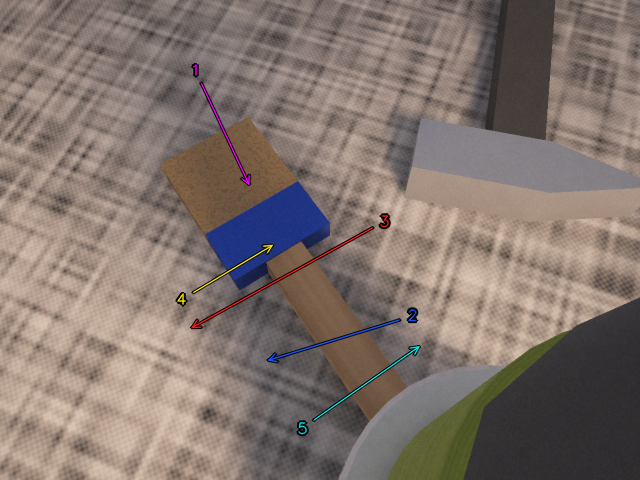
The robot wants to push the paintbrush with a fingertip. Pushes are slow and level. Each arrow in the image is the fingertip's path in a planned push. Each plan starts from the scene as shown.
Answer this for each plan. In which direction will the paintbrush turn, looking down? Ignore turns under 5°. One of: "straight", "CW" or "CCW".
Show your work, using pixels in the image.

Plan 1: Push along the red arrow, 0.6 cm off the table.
Center of mass: (276, 245)
Path: (372, 227) to (192, 327)
Looking along the push, its line passes 1.4 cm left of the center of mass.
Pushing on the left turns it clockwise.
Answer: CW

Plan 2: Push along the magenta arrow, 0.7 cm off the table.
Center of mass: (276, 245)
Path: (201, 83) to (248, 184)
The line of the push goes through the center of mass.
That leaves almost no lever to turn it.
Answer: straight
